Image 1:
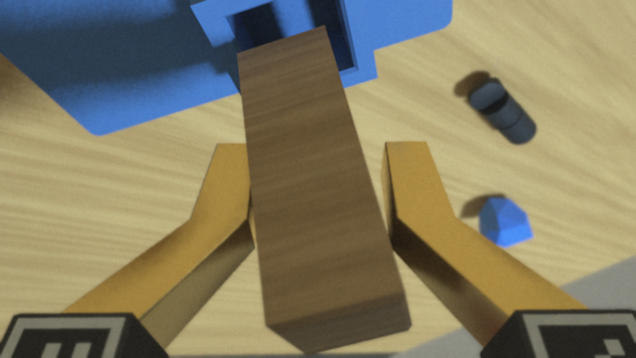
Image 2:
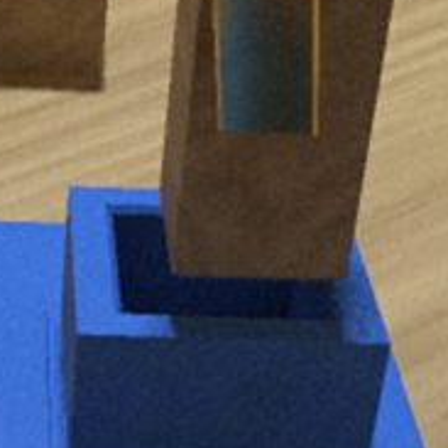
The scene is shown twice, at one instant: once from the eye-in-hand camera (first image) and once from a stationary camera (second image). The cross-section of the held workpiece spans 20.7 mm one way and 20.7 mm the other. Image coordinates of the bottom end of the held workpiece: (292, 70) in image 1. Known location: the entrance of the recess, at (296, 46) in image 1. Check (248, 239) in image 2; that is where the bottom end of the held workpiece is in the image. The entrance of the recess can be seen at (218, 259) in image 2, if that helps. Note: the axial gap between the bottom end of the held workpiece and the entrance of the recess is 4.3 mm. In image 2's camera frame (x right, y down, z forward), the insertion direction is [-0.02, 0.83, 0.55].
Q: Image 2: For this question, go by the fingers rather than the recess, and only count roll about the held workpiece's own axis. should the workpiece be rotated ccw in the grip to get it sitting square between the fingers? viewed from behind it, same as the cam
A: no
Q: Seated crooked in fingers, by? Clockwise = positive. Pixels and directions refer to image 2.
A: -13°
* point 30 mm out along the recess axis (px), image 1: (317, 139)
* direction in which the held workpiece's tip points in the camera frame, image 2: [-0.02, 0.83, 0.55]
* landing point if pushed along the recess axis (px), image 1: (290, 58)
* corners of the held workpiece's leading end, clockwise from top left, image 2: (166, 201), (312, 205), (336, 281), (178, 276)
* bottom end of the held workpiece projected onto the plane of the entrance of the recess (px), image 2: (244, 269)
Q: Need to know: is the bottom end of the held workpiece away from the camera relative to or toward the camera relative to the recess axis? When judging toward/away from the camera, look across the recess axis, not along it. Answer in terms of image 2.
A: toward
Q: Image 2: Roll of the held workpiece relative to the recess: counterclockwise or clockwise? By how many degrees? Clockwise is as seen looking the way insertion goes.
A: 0 degrees
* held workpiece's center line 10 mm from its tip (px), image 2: (257, 167)
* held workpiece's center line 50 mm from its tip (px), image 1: (332, 256)
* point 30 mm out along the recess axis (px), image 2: (245, 36)
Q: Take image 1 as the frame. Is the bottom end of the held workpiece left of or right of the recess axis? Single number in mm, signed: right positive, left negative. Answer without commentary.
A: -2.1
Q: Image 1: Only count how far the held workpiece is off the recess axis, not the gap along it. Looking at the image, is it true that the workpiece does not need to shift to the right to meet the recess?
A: No
